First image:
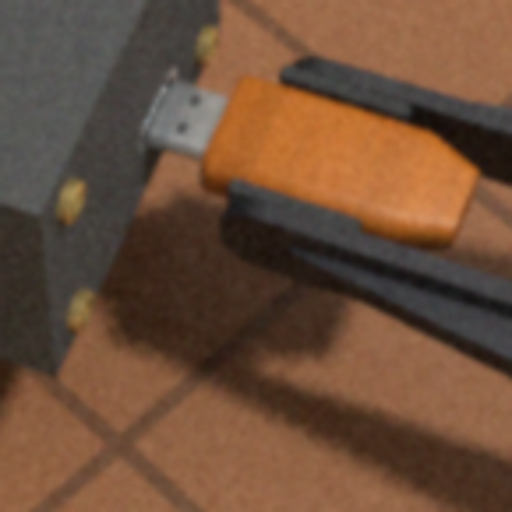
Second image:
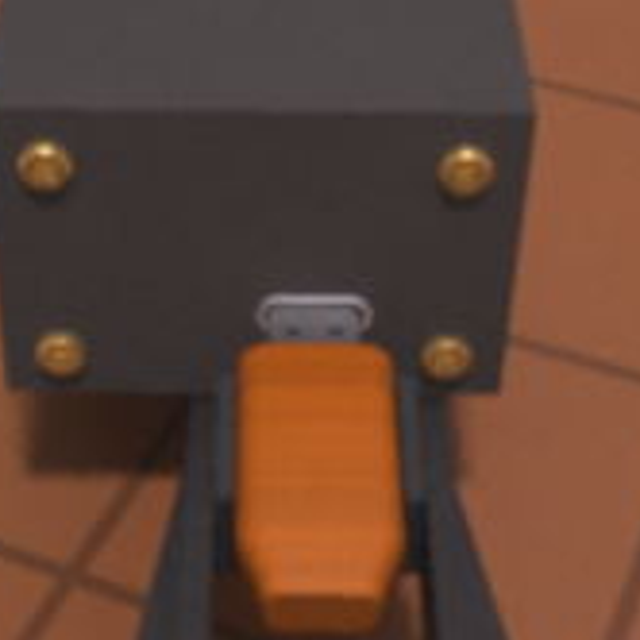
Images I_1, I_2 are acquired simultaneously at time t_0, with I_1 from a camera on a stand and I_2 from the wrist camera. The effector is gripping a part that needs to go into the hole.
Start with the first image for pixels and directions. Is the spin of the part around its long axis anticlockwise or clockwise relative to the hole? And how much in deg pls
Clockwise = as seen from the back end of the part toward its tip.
0 degrees
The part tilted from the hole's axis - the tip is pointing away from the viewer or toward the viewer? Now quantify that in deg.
0 degrees
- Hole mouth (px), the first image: (158, 110)
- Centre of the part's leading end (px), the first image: (159, 111)
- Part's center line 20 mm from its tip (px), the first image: (339, 169)
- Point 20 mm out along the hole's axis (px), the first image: (338, 168)
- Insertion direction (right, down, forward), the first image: [-0.92, -0.31, 0.23]
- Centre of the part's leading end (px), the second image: (313, 316)
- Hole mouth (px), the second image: (314, 315)
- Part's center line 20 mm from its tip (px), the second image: (317, 479)
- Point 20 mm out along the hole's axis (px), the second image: (319, 478)
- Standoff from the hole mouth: 0 mm
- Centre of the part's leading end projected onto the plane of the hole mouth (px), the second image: (313, 315)
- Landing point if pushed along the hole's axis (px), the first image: (157, 111)
